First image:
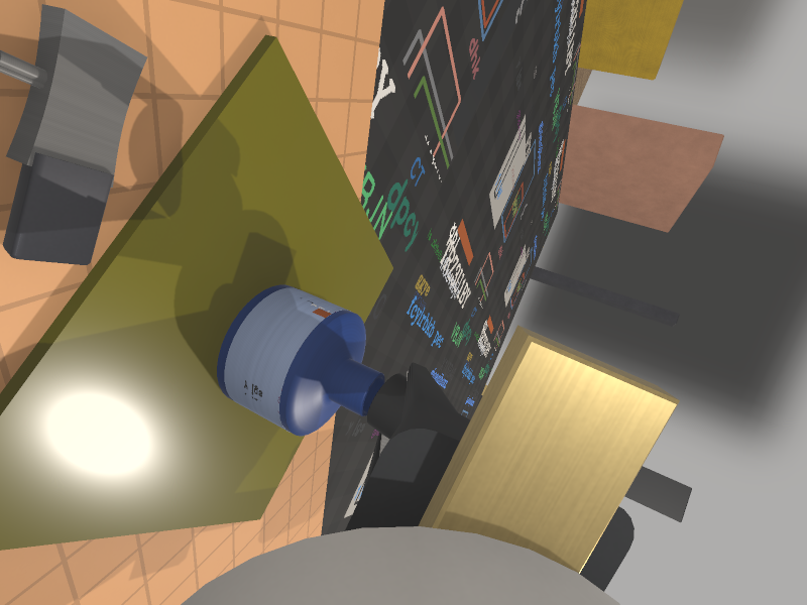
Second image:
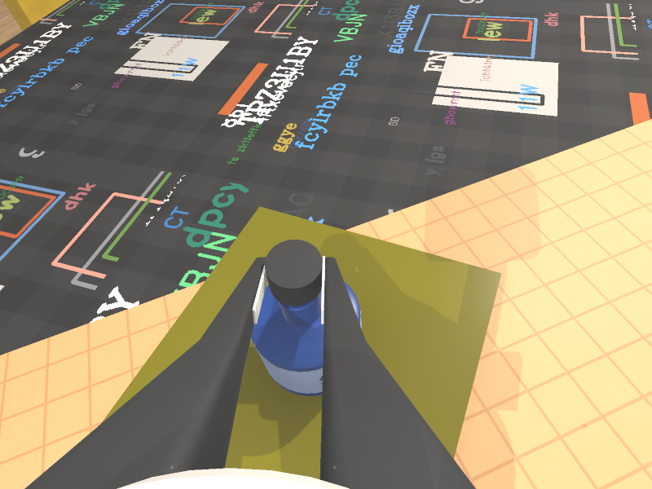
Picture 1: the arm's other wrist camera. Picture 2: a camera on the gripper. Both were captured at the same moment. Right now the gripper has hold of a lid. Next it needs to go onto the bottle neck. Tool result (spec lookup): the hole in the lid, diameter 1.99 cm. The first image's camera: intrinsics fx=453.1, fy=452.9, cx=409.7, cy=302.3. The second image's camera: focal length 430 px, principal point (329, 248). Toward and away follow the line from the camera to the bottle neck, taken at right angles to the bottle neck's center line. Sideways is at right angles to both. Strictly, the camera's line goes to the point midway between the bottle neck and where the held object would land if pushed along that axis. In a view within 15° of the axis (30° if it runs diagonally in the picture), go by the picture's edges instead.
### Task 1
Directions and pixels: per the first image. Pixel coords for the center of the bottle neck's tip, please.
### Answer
(373, 395)

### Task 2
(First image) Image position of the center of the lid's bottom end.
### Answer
(385, 398)

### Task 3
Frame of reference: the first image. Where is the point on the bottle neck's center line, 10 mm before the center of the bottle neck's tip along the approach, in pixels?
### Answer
(395, 405)

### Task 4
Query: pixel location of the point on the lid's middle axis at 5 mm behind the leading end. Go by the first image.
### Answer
(395, 405)

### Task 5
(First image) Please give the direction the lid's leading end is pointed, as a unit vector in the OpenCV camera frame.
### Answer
[-0.81, -0.44, 0.39]

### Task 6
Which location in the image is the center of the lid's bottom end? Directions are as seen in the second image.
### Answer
(296, 282)

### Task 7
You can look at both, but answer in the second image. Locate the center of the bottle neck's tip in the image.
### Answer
(297, 291)

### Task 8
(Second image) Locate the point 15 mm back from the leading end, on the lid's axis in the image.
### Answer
(293, 264)

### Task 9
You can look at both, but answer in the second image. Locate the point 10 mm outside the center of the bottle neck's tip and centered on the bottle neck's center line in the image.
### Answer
(293, 278)

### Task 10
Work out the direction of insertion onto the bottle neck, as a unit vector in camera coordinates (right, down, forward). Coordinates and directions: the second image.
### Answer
[0.10, 0.62, 0.78]

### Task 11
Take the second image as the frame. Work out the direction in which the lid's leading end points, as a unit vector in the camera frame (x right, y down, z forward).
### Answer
[0.00, 0.55, 0.83]

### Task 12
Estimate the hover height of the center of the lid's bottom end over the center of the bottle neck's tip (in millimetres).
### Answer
4.5 mm

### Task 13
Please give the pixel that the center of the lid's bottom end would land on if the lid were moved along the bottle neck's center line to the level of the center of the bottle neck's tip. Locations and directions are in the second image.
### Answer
(297, 288)

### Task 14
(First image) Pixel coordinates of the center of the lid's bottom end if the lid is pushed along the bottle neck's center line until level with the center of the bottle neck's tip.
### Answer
(375, 394)

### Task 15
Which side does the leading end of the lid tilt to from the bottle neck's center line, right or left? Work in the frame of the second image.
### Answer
Left

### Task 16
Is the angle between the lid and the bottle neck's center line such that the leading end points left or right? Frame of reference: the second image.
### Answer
Left

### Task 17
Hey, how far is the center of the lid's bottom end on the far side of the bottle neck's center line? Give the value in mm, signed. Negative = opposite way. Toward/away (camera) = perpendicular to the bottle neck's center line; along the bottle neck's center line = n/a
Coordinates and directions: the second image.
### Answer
1.8

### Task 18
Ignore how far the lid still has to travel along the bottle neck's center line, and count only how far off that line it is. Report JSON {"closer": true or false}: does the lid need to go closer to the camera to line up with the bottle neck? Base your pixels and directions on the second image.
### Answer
{"closer": true}

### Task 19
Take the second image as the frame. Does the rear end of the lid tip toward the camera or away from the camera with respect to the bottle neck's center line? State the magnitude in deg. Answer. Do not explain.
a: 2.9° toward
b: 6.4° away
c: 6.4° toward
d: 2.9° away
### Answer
c

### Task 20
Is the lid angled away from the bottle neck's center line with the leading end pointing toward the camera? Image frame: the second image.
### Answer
No

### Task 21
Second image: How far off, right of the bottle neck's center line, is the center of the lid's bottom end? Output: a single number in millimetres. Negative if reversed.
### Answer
0.6

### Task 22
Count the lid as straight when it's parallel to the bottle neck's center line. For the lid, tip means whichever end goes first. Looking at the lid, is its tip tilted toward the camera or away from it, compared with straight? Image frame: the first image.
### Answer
away
